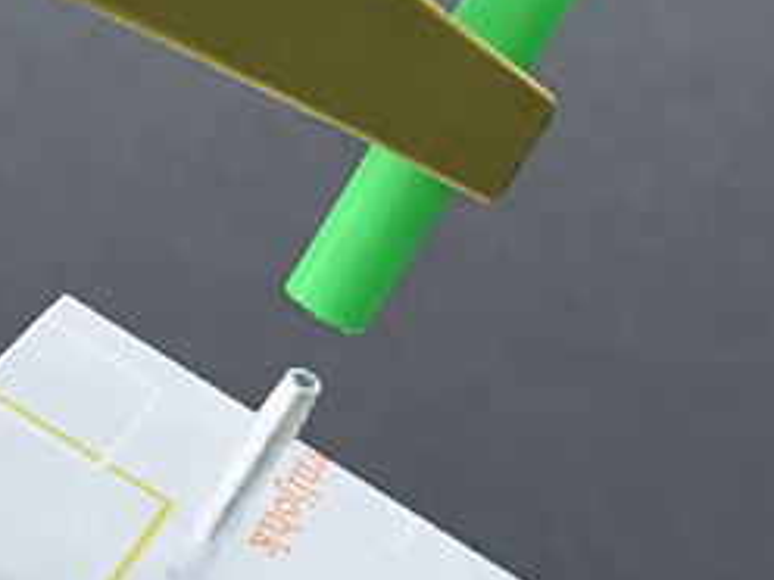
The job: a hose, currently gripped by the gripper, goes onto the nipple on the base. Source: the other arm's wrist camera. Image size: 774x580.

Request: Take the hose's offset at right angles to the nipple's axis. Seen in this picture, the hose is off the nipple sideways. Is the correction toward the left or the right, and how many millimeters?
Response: Toward the right, 2.0 mm
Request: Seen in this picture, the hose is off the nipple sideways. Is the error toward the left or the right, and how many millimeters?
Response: Toward the left, 2.0 mm
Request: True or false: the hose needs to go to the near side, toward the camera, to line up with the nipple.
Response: True
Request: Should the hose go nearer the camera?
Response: Yes
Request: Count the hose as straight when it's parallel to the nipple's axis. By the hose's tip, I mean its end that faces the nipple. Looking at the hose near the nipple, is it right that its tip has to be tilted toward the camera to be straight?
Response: No
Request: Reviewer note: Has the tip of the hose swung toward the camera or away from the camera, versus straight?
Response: The tip has swung 20° toward the camera.
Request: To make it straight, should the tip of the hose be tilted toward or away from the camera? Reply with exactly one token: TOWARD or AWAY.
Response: AWAY
